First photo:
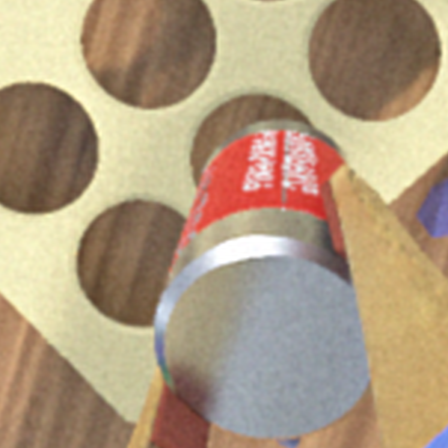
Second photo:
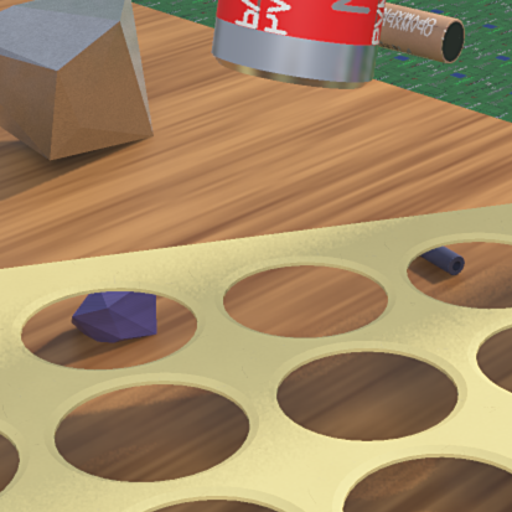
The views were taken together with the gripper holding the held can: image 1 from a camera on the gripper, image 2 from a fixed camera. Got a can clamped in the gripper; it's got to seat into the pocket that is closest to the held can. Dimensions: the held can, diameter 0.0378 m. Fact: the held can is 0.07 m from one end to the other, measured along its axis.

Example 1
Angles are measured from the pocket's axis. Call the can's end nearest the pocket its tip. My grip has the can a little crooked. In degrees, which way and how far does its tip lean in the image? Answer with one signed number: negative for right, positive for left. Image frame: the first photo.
-3°
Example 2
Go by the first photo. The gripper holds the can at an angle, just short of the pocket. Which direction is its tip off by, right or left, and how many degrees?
Right, 3 degrees
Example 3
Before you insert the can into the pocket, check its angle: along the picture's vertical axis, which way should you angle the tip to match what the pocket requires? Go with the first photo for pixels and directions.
Down
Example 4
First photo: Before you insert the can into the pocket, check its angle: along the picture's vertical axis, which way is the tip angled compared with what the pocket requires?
Up
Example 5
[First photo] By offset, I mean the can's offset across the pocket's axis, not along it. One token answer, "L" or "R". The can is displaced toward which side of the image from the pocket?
R
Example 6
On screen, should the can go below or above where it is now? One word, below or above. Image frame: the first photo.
above
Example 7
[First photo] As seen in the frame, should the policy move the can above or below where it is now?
Above
